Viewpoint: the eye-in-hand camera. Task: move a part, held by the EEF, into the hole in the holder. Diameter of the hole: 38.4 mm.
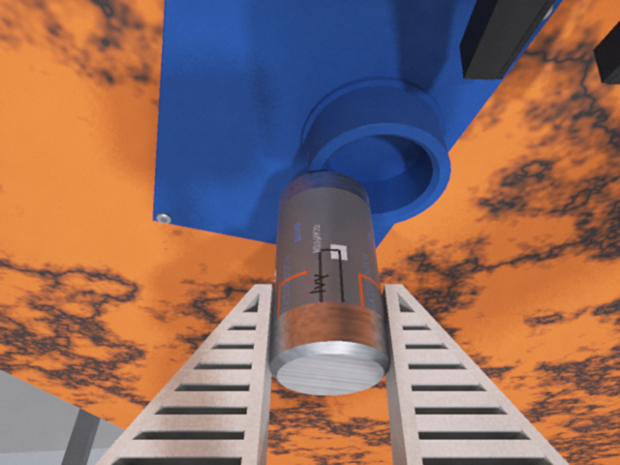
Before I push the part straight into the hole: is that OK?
No. Shift the part 0.020 m right and 0.003 m closer to the camera. Then push it straight in.
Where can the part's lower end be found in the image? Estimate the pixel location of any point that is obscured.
(323, 201)
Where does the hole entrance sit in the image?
(378, 182)
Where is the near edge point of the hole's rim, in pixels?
(378, 139)
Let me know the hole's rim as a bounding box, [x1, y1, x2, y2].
[323, 139, 433, 217]
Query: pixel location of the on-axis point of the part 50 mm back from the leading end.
(328, 329)
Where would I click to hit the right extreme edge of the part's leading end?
(362, 197)
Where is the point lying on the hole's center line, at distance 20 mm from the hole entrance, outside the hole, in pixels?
(384, 226)
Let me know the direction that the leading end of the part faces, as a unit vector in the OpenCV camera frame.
[-0.02, -0.76, 0.65]
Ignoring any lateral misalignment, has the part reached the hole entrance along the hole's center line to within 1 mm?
No
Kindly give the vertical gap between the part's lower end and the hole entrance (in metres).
0.004 m
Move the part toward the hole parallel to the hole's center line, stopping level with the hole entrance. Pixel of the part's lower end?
(323, 193)
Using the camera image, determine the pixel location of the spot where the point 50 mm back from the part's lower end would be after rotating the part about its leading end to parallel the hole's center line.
(326, 332)
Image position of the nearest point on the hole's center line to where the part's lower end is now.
(379, 190)
